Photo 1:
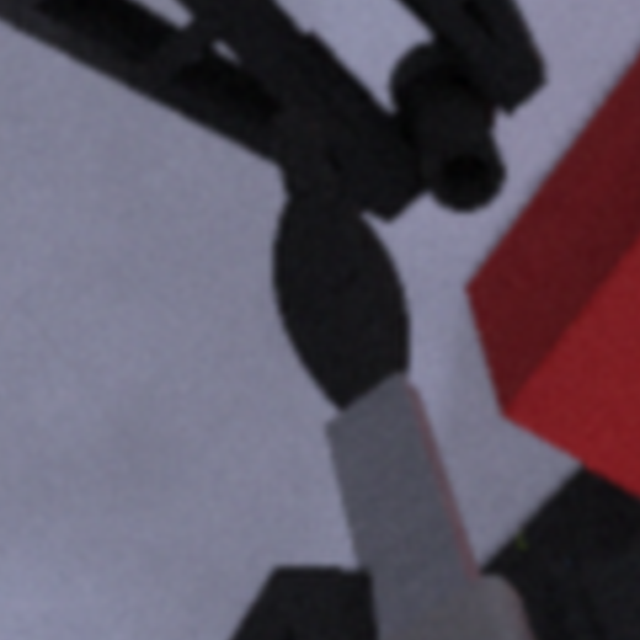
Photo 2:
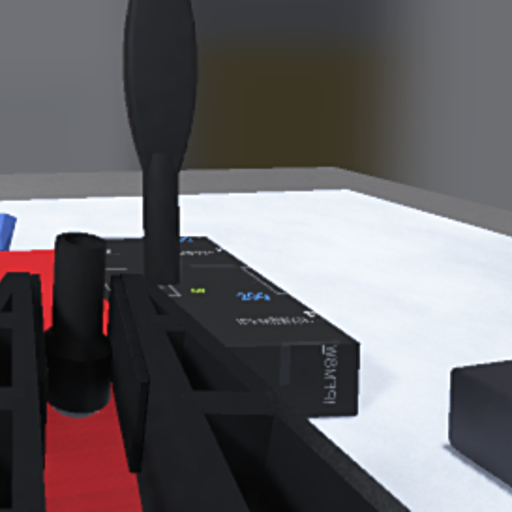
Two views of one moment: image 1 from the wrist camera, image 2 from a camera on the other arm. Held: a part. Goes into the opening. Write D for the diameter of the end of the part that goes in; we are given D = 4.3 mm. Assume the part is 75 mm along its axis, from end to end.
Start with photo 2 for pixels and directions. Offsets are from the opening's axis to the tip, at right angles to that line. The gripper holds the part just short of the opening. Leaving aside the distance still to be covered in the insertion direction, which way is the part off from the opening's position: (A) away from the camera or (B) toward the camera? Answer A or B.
B
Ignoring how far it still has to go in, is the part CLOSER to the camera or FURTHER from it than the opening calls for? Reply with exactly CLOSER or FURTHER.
CLOSER
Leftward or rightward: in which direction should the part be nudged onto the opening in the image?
Leftward
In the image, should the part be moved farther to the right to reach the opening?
No
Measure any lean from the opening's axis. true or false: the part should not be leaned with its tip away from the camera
false
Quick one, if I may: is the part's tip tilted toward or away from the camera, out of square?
Toward
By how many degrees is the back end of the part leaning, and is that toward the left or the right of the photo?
3°, toward the left.
